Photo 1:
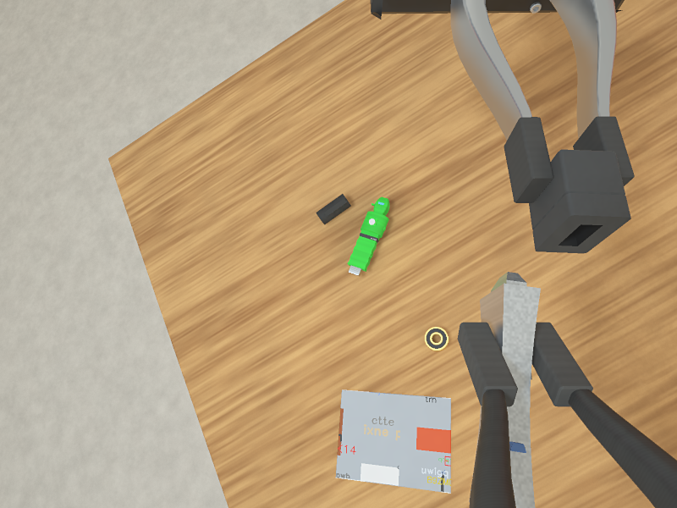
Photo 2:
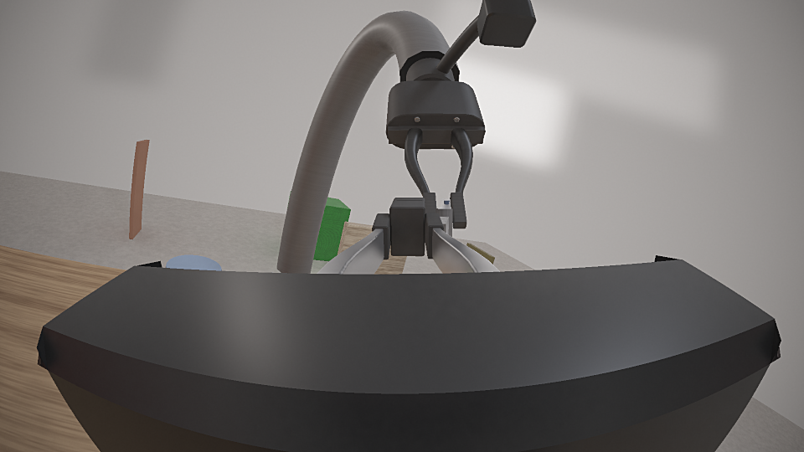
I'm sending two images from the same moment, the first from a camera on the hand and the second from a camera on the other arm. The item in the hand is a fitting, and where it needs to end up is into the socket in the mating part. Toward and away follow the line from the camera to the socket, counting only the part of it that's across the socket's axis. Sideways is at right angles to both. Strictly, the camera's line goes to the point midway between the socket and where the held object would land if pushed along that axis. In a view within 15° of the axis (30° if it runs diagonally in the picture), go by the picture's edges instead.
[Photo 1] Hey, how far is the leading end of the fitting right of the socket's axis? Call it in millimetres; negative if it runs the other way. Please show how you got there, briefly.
Tip at (508, 275), socket at (579, 236)
Gap along the axis ≈ 11.0 mm
Pushed straight in, it lands at (505, 245)
Its miss has a component of 74.5 px left
Scale that way ≈ 3.3 px/mm
Offset = 74.5 / 3.3 = 22.6 mm
Answer: -22.6

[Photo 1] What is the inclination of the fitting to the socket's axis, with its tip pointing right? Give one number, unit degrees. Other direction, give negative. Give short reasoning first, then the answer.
Tip at (508, 275)
20 mm back along its center line: (506, 335)
If it were straight, that would be at (514, 334)
The difference has a component of 8.9 px left
At about 3.33 px/mm, that's 8.9 / 3.33 = 2.7 mm
Its tail end leans asin(2.7 / 20) = 8° that way, so its tip points right
Answer: 8

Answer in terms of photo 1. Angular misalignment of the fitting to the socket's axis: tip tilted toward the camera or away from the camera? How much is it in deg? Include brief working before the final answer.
Tip at (508, 275)
20 mm back along its center line: (506, 335)
If it were straight, that would be at (514, 334)
The difference has a component of 0.7 px away from the camera
At about 0.78 px/mm, that's 0.7 / 0.78 = 0.9 mm
Its tail end leans asin(0.9 / 20) = 3° that way, so its tip points toward the camera
Answer: 3° toward
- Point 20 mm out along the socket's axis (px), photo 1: (589, 295)
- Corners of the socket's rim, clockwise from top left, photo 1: (557, 245), (580, 224), (602, 225), (577, 246)
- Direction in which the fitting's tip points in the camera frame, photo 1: [0.14, -0.95, 0.29]
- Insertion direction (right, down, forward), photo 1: [0.04, -0.92, 0.38]
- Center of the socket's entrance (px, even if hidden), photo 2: (409, 220)
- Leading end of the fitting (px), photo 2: (443, 230)
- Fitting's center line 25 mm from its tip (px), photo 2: (445, 223)
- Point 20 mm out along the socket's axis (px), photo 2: (410, 212)
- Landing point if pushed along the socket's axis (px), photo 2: (444, 235)
